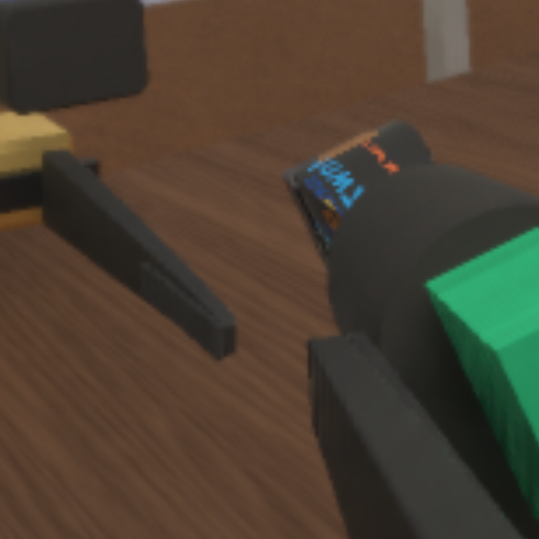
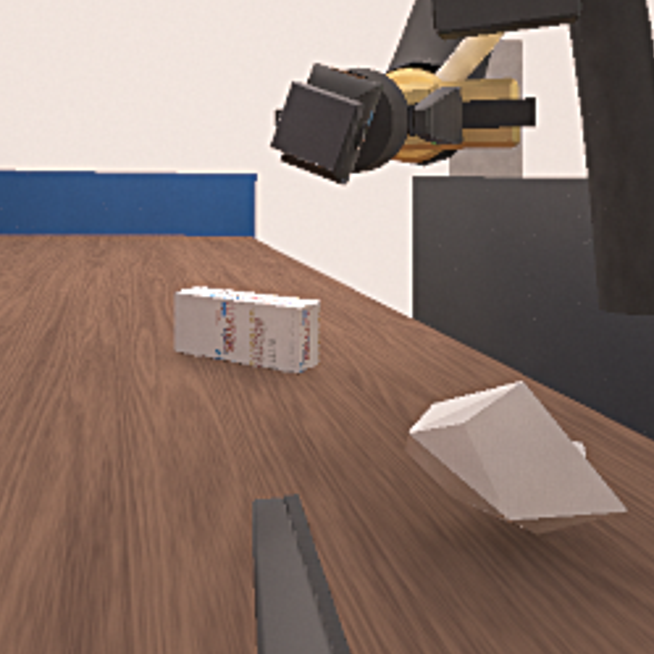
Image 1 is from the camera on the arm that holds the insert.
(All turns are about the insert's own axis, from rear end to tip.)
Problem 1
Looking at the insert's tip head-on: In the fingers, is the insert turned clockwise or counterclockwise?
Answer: Clockwise

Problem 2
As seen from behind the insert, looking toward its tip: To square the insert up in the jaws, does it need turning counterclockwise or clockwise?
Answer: Clockwise

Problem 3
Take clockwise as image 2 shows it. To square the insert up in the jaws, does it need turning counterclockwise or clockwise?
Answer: Counterclockwise

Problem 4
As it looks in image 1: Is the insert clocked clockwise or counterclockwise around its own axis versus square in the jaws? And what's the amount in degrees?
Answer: Counterclockwise, 22 degrees
